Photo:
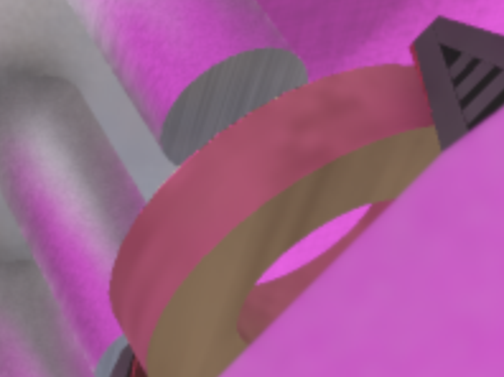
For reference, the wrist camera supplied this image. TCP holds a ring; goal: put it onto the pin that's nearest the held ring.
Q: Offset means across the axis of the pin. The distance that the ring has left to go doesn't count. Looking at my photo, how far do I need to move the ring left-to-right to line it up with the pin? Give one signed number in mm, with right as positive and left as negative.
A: +1 mm
